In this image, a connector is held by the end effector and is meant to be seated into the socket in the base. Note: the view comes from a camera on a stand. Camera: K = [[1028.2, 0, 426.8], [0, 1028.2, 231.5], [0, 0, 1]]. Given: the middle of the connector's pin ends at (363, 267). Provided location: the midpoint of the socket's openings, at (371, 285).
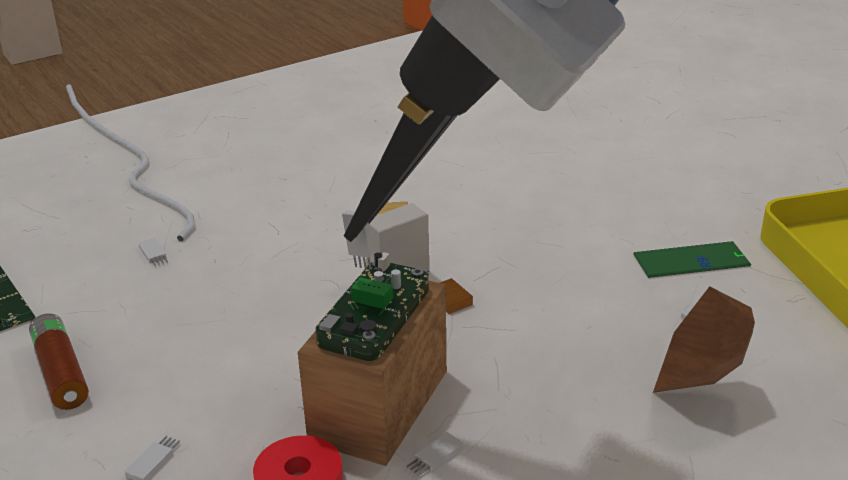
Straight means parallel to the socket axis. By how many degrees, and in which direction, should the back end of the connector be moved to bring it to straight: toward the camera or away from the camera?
4°, toward the camera
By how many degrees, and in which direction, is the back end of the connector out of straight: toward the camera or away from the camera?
4°, away from the camera
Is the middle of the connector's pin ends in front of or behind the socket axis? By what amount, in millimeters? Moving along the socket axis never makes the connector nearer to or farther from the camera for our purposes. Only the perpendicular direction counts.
4.6 mm behind
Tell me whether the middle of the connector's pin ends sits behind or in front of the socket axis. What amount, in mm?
4.6 mm behind
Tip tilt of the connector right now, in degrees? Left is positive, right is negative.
-5°
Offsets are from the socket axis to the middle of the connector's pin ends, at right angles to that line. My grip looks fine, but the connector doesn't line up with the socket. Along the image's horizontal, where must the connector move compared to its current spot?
To the right of it.
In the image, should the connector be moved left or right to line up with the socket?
Right
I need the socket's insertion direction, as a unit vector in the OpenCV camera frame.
[0.02, 0.85, 0.52]
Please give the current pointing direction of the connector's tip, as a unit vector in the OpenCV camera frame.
[0.11, 0.88, 0.47]
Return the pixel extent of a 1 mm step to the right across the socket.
2.1
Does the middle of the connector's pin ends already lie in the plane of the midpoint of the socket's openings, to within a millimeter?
No
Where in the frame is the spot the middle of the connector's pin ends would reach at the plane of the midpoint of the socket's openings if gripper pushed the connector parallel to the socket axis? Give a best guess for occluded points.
(364, 280)
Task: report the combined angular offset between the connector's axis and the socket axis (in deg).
6
